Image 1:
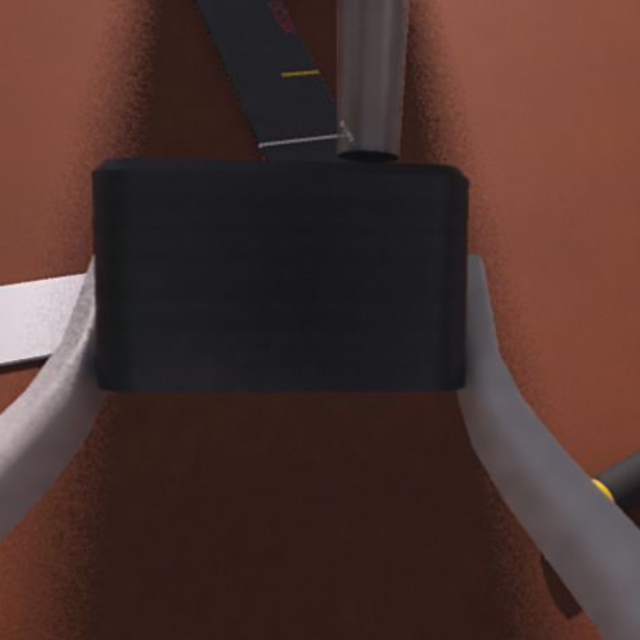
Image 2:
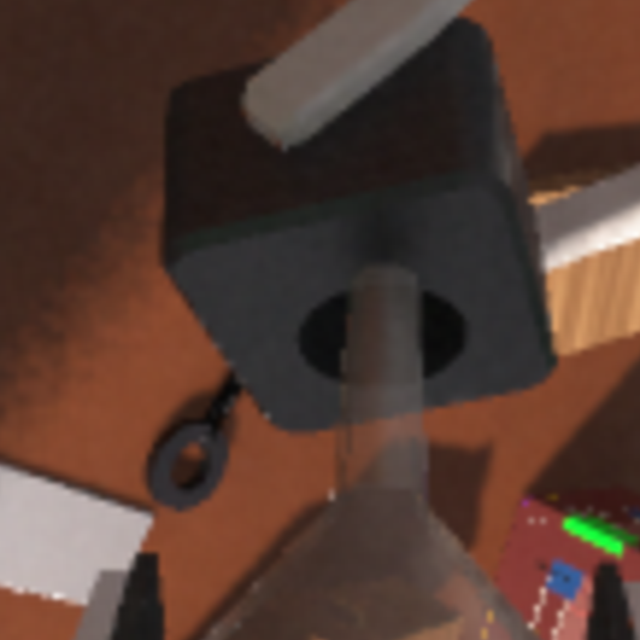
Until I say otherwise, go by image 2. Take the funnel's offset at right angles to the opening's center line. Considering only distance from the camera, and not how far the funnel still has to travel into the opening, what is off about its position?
It is too close to the camera
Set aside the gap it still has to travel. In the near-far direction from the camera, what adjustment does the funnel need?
Move it farther from the camera.
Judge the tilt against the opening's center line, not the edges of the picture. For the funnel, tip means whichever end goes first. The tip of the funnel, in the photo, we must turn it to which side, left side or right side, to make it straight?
left
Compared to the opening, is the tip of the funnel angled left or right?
Right.
